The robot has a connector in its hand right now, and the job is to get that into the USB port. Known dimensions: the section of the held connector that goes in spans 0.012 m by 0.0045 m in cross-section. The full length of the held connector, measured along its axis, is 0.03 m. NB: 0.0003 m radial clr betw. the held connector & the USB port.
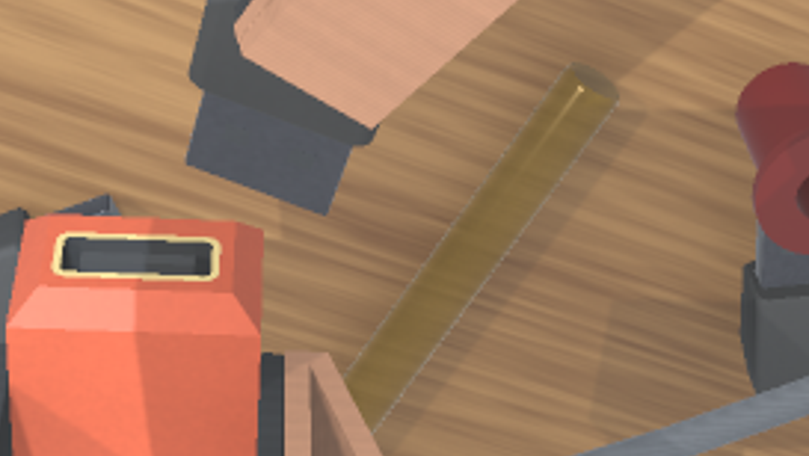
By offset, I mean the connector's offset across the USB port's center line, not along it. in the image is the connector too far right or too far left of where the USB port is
too far right

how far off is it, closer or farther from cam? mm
closer, 4 mm

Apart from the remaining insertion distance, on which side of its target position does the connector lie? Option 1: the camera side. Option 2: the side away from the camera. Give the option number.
1

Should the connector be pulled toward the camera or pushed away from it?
pushed

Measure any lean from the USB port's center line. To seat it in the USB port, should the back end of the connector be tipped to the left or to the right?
left

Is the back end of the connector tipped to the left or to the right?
right

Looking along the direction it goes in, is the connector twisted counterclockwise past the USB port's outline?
No.

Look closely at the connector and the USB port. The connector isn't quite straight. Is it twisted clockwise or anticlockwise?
clockwise

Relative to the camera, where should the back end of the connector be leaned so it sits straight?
Away from the camera

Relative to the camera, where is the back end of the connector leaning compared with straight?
Toward the camera
